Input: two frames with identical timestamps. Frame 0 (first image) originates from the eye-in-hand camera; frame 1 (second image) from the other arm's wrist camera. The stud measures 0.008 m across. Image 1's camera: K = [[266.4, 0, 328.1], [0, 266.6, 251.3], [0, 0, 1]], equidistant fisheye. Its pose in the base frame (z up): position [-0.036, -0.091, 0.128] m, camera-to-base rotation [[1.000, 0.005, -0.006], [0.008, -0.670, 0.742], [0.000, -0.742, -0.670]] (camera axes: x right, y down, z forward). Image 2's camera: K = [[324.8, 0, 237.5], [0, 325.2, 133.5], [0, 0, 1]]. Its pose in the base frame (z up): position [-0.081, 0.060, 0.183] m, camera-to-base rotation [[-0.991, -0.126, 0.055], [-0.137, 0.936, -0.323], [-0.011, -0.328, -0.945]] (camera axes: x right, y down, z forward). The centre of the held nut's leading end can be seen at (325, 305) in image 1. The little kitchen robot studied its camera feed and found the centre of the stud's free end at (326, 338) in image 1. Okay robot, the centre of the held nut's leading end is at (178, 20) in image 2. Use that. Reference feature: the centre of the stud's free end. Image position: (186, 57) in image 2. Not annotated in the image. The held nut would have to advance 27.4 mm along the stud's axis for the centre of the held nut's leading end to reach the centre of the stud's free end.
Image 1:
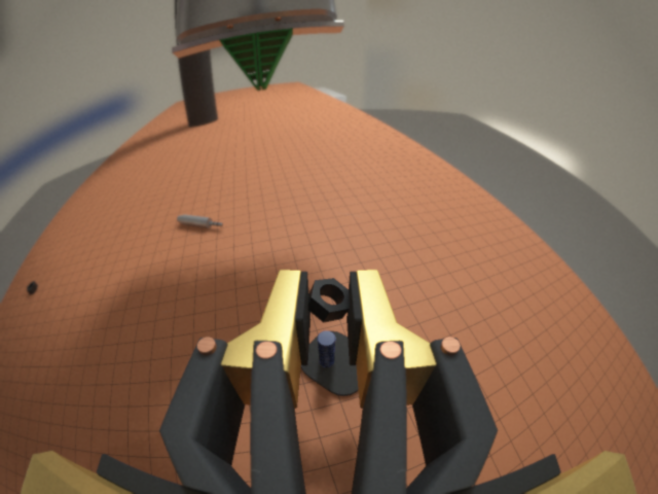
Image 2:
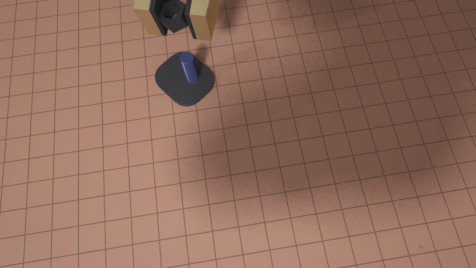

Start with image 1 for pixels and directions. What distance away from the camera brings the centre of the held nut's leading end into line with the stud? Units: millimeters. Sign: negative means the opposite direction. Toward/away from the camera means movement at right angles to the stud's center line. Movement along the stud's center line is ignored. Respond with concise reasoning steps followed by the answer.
Image 1: bottom at (325, 305), stud at (326, 338)
Image 2: bottom at (178, 20), stud at (186, 57)
Let g be the gap along the axis, d the offset away from image 1's camera, and s the offset to the right in image 1
s ≈ -0.2 mm
In image 1 it looks 11.0 mm out along the axis: 0.49 g + 0.87 d = 11.0
In image 2 it looks 17.2 mm out along the axis: 0.55 g - 0.76 d + 0.33 s = 17.2
Solving: g = 27.5 mm, d = -2.8 mm
Answer: 2.8
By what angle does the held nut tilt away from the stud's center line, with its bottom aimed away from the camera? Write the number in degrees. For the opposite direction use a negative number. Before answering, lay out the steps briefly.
Bottom at (325, 305)
10 mm back along its center line: (335, 287)
If it were straight, that would be at (325, 287)
The difference has a component of 0.0 px further from the camera
At about 2.42 px/mm, that's 0.0 / 2.42 = 0.0 mm
Its back end leans asin(0.0 / 10) = 0° that way
Answer: 0
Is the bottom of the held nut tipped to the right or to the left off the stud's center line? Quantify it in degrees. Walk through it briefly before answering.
Bottom at (325, 305)
10 mm back along its center line: (335, 287)
If it were straight, that would be at (325, 287)
The difference has a component of 10.2 px to the right
At about 3.18 px/mm, that's 10.2 / 3.18 = 3.2 mm
Its back end leans asin(3.2 / 10) = 19° that way, so its bottom points to the left
Answer: Left, 19 deg
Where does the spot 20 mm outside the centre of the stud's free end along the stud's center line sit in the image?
(326, 311)
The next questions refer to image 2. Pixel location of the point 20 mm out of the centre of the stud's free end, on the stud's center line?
(180, 34)
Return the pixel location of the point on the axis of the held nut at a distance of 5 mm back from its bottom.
(173, 13)
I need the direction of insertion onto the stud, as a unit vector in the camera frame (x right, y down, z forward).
[0.01, 0.33, 0.94]
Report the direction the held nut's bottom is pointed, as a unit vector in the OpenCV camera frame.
[0.33, 0.34, 0.88]
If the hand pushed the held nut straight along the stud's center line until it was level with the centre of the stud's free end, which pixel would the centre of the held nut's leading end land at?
(187, 52)
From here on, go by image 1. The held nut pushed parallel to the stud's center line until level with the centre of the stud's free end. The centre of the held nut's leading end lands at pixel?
(326, 343)
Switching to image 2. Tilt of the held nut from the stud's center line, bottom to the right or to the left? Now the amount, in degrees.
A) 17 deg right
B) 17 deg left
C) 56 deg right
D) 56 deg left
A
